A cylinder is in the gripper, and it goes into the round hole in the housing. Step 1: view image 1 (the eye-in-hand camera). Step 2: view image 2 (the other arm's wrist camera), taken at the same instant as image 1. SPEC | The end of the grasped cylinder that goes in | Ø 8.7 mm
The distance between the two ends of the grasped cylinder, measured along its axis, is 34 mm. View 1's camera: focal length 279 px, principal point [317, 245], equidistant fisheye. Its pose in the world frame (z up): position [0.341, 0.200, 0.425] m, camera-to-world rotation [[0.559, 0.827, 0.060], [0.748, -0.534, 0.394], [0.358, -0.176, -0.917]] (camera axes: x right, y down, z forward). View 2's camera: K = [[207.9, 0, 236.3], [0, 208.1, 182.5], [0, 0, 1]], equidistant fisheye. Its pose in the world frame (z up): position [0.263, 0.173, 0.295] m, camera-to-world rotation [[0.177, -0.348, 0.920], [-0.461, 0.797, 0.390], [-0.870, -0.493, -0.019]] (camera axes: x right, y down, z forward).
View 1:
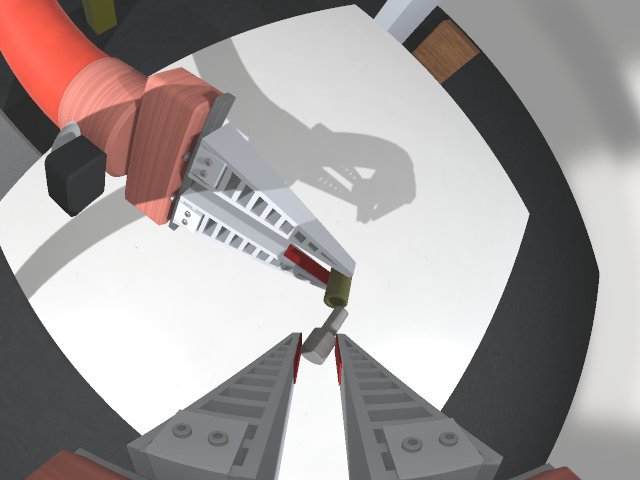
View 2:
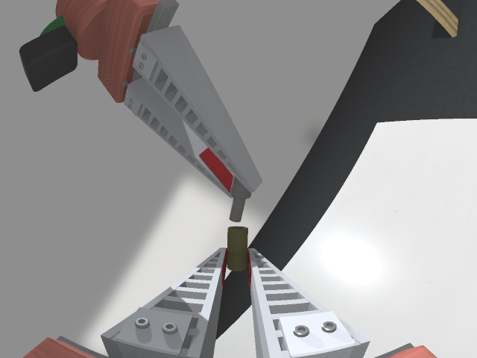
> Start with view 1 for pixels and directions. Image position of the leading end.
[341, 311]
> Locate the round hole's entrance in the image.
[335, 302]
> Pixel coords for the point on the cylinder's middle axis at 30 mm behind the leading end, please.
[314, 351]
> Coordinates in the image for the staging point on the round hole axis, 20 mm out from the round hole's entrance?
[328, 331]
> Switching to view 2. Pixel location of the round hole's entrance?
[237, 227]
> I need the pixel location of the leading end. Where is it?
[235, 219]
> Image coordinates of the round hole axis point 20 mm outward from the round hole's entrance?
[238, 199]
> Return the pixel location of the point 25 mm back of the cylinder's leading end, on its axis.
[242, 186]
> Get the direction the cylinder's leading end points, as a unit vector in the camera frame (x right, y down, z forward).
[-0.20, 0.95, 0.24]
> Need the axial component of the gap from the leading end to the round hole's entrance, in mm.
5.2 mm
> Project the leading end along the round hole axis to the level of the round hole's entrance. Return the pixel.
[234, 226]
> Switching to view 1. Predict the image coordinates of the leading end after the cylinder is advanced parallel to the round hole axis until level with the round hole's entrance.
[343, 304]
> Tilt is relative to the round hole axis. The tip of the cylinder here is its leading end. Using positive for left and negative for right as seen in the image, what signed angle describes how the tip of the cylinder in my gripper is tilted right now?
-19°
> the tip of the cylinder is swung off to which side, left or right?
right
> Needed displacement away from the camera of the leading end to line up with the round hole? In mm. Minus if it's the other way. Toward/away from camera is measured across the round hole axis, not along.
-0.2
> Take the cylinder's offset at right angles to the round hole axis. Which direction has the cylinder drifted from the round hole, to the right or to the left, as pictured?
It has drifted to the right.
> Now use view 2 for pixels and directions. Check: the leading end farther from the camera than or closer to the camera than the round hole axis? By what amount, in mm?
Farther, 4.1 mm
